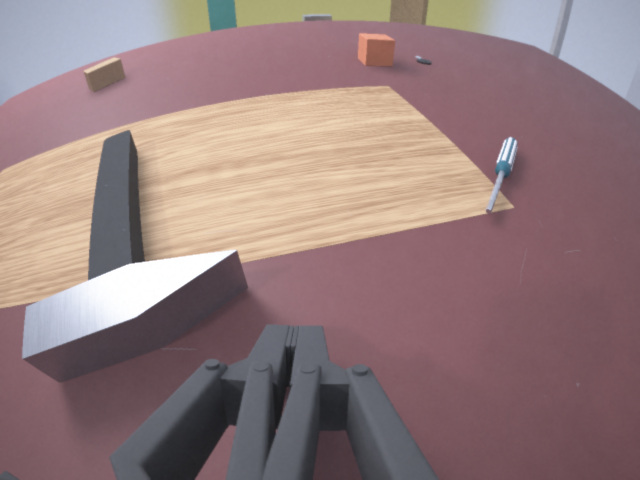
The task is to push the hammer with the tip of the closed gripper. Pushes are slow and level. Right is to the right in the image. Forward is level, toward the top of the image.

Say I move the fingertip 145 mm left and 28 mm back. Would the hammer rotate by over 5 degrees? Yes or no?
Yes
